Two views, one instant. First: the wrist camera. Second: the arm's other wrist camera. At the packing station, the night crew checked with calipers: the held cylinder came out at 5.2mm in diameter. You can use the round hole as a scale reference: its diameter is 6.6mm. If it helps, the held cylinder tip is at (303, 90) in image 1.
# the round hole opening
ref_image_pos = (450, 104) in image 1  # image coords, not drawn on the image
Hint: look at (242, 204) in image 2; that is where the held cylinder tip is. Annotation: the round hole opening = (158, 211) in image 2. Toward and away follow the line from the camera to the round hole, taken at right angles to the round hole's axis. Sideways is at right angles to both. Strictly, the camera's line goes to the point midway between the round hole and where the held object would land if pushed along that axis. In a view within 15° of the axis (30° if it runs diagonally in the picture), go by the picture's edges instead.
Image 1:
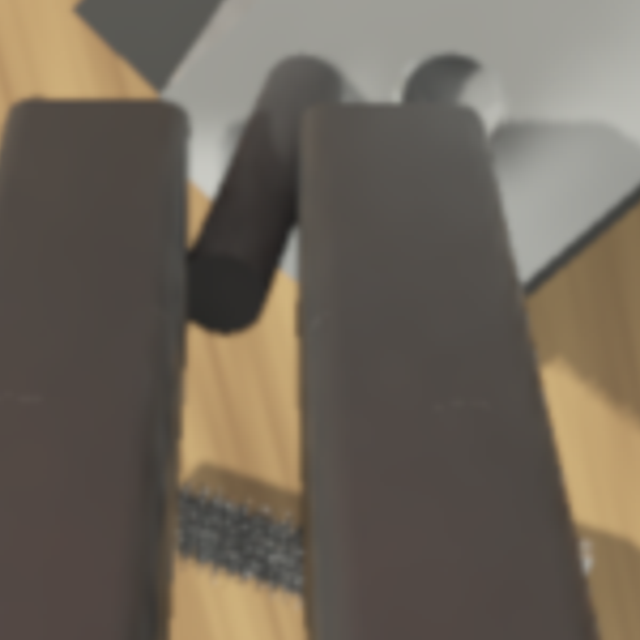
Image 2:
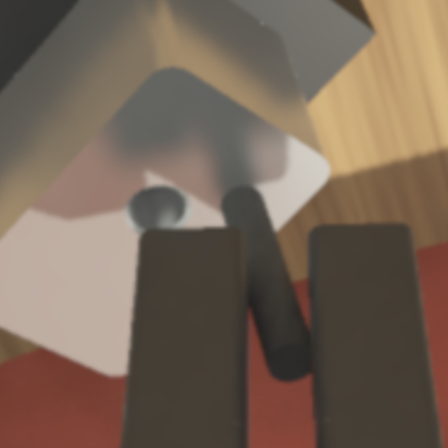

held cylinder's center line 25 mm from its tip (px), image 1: (232, 265)
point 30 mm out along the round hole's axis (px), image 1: (393, 279)
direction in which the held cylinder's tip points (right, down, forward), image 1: [0.17, -0.41, 0.90]
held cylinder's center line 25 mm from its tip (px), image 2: (285, 340)
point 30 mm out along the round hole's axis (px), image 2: (199, 401)
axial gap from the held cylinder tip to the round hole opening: 0.0004 m
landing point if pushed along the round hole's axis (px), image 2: (242, 202)
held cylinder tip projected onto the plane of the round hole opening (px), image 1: (304, 88)

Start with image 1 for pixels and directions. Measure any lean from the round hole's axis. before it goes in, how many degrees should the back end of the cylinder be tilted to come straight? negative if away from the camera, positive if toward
+5°
